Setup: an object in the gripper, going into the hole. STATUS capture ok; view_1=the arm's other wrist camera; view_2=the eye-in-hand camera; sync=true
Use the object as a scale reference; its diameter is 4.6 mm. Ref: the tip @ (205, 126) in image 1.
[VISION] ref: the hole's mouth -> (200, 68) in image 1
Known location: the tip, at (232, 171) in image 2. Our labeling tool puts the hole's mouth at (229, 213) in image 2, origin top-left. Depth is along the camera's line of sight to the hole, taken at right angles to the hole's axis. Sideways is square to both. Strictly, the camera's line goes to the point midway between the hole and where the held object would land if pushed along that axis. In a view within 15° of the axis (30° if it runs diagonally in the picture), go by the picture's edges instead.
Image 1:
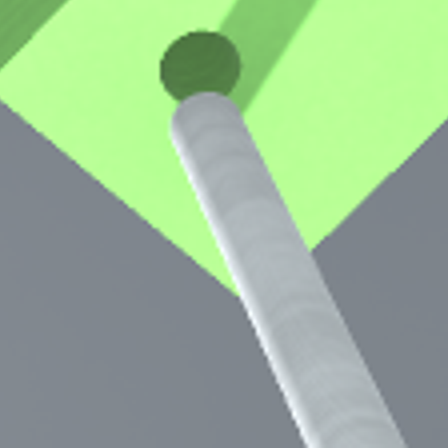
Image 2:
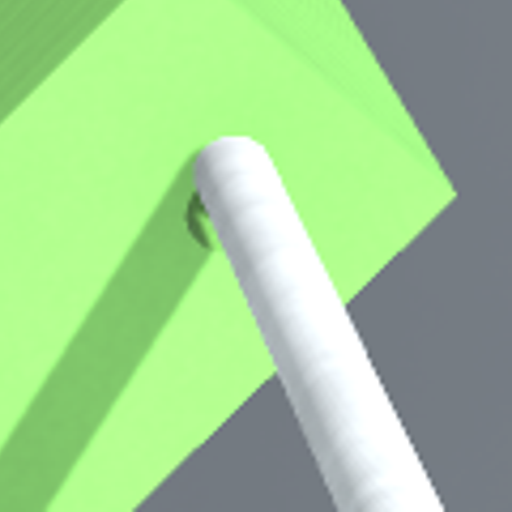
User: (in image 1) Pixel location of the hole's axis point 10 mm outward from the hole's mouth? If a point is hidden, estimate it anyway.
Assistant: (236, 143)
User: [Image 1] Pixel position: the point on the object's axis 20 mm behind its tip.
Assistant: (282, 290)
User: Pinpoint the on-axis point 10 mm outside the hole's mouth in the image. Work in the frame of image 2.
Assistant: (267, 298)
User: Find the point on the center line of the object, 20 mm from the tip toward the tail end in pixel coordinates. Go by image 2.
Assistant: (314, 347)
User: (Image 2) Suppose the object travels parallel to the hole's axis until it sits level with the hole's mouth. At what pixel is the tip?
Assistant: (227, 162)
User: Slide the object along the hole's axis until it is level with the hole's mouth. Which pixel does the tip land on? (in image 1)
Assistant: (201, 117)
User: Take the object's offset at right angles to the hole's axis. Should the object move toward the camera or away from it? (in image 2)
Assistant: away
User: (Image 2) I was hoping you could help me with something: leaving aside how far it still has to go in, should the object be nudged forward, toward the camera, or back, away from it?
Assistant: back
